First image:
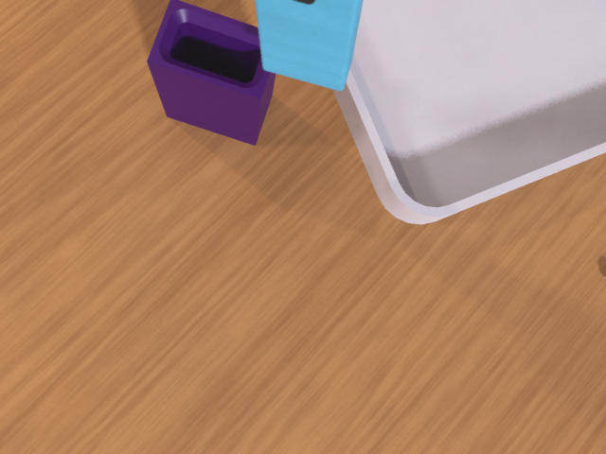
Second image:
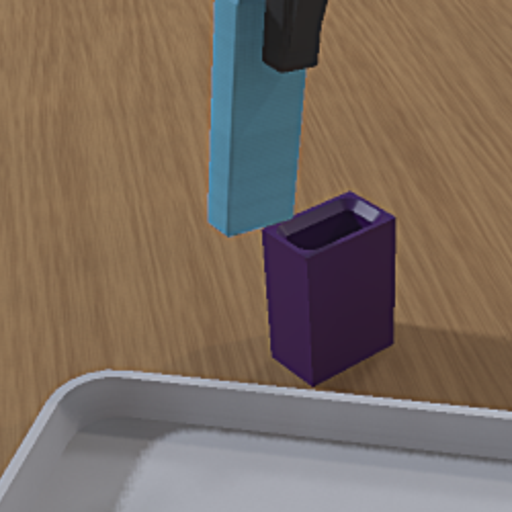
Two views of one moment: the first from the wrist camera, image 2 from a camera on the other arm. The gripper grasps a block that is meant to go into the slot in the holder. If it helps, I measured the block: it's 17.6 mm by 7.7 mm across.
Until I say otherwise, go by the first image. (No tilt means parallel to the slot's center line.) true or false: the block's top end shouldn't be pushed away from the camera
true

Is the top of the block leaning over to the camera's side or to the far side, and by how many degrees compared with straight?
To the far side, 4 degrees.

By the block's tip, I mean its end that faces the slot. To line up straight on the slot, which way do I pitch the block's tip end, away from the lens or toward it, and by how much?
Away from the lens, 4°

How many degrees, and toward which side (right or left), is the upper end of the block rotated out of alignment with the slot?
6° to the left

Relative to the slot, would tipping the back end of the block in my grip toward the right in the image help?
Yes

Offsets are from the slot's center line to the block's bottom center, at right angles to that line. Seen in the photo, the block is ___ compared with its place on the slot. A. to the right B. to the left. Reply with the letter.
A

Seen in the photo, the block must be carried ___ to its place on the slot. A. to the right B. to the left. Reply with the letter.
B

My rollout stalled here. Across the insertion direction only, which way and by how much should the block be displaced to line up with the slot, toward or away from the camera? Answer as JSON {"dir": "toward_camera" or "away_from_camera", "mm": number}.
{"dir": "away_from_camera", "mm": 5}

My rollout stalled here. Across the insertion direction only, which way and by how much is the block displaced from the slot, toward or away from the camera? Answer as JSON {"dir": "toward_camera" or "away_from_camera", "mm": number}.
{"dir": "toward_camera", "mm": 5}

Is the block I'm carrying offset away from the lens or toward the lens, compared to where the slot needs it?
It's offset toward the lens.
